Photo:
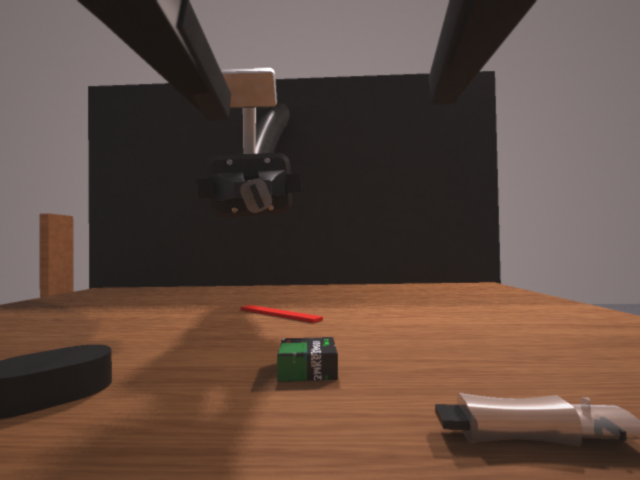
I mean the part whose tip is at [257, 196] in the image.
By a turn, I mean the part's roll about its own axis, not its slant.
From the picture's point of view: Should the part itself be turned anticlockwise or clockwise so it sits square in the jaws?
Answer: Clockwise
